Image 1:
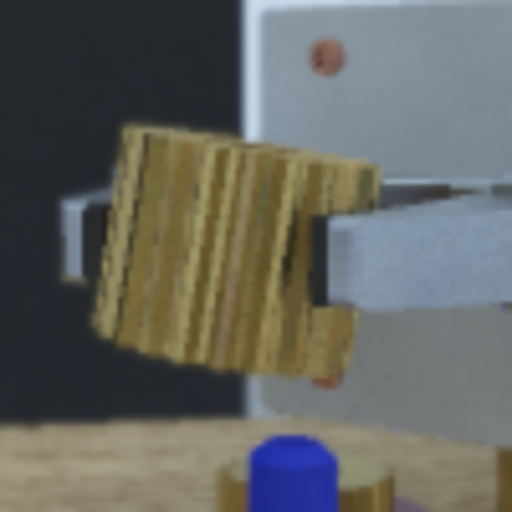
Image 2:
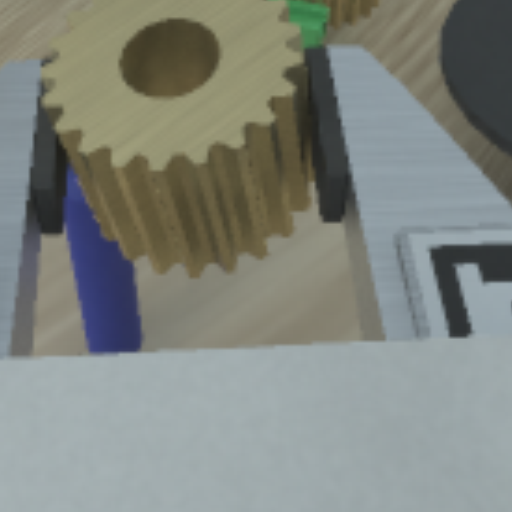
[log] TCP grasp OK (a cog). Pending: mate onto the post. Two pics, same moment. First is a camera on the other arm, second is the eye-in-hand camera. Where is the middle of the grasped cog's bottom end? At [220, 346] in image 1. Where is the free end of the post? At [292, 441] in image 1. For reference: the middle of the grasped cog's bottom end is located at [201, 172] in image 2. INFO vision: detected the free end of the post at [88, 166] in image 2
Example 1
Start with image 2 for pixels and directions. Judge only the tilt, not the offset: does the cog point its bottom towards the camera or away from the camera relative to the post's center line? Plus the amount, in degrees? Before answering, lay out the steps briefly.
If it were straight, the cog would be seen about 38° from end-on
It's seen about 34° from end-on
Its top leans 38 - 34 = 4° towards the camera, so its bottom points away from the camera
Final answer: Away, 4°
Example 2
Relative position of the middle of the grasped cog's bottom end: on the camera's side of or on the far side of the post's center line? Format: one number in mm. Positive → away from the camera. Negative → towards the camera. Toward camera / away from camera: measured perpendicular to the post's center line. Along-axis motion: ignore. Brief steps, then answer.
Image 2: bottom at [201, 172], post at [88, 166]
Image 1: bottom at [220, 346], post at [292, 441]
Let g be the gap along the axis, d the offset away from image 2's camera, and s the offset to the right in image 2
s ≈ 14.0 mm
In image 2 it looks -2.9 mm out along the axis: 0.63 g + 0.77 d - 0.06 s = -2.9
In image 1 it looks 10.0 mm out along the axis: 0.98 g - 0.18 d + 0.11 s = 10.0
Solving: g = 7.1 mm, d = -8.5 mm
Final answer: -8.5
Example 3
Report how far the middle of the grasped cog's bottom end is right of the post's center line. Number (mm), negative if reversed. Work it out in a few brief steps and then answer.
Bottom at [201, 172], post at [88, 166]
Gap along the axis ≈ 7.1 mm
Pushed straight on, it lands at [203, 207]
Its miss has a component of 110.0 px right
Scale that way ≈ 7.85 px/mm
Offset = 110.0 / 7.85 = 14.0 mm
Final answer: 14.0
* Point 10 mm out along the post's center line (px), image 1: [292, 341]
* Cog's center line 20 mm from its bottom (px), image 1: [249, 164]
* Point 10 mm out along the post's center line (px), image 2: [80, 115]
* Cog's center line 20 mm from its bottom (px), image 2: [173, 69]
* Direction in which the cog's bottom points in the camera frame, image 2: [0.16, 0.66, 0.74]
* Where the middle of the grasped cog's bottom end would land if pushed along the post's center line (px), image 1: [220, 411]
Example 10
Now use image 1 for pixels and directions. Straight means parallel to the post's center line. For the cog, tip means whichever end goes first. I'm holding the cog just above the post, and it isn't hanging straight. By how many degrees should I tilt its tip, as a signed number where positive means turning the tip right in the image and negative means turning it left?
9°
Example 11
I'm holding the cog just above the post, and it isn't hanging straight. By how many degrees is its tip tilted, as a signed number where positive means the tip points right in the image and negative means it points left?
-9°
